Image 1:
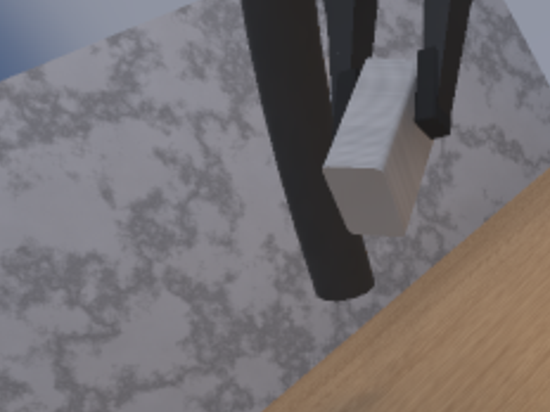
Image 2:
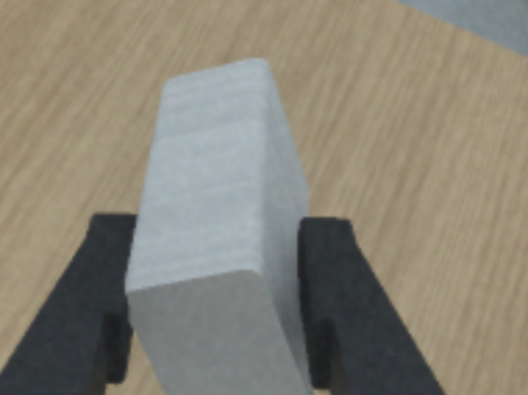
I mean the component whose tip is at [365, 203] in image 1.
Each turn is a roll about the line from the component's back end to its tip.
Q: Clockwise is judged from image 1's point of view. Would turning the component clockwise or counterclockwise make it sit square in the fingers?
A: counterclockwise
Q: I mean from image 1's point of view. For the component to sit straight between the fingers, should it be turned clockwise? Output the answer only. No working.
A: no
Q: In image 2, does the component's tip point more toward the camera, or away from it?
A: away
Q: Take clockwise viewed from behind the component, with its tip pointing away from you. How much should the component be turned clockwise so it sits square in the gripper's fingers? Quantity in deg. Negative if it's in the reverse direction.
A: 18
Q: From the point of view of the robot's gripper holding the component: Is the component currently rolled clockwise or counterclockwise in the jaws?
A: counterclockwise
